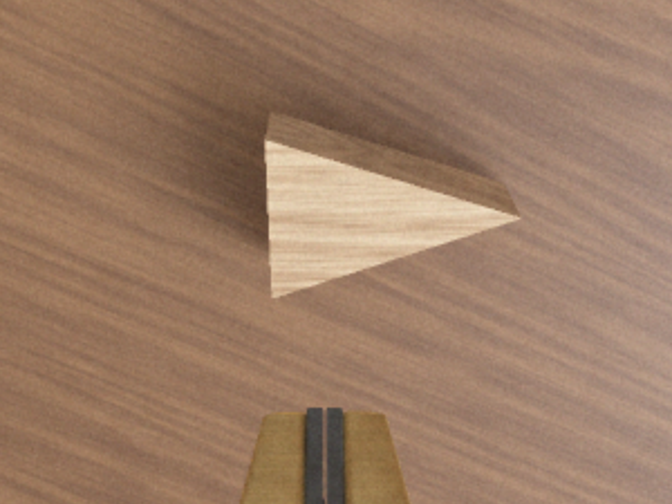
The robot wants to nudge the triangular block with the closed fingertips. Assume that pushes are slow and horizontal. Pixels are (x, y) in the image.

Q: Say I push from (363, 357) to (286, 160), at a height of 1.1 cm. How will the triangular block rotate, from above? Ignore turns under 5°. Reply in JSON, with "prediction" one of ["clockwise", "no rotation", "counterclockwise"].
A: {"prediction": "clockwise"}
